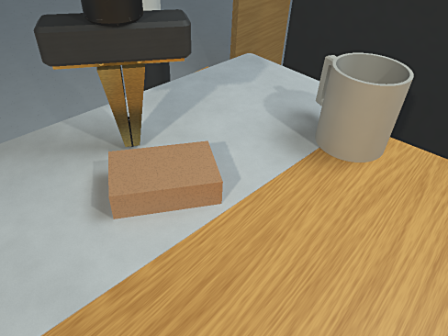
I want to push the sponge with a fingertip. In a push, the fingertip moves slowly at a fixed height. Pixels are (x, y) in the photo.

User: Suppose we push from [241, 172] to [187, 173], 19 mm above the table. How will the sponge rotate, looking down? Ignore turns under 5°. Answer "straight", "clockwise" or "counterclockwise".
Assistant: straight

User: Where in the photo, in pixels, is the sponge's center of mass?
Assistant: [164, 177]
